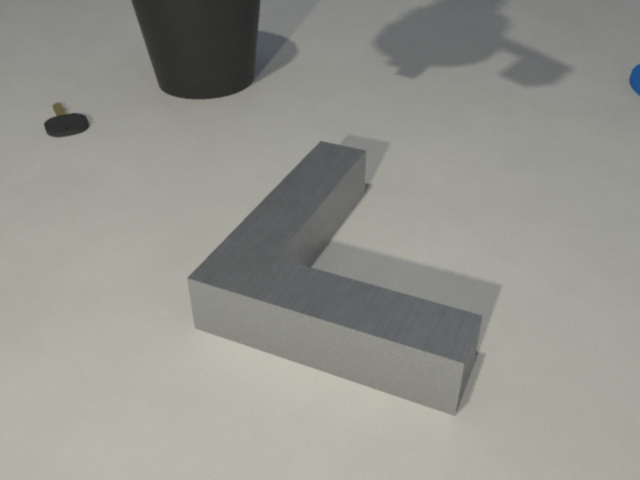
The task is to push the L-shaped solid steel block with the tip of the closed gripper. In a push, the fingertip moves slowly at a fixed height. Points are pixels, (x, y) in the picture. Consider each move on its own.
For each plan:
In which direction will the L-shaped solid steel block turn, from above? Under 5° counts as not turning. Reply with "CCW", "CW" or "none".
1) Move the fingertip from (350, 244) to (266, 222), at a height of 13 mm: CCW
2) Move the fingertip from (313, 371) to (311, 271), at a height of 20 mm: none
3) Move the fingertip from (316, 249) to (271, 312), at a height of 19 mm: none
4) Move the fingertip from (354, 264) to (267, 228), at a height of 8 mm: CCW
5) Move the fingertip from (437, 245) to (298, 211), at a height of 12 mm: CCW
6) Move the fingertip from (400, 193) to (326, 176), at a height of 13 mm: CCW
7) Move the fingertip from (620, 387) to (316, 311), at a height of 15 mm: CW
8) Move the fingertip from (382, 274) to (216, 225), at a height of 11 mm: CCW
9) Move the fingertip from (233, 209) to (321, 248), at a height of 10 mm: CW
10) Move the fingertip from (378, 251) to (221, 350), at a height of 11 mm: CW
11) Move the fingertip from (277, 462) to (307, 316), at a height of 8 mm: none
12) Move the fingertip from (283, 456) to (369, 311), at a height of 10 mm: CCW
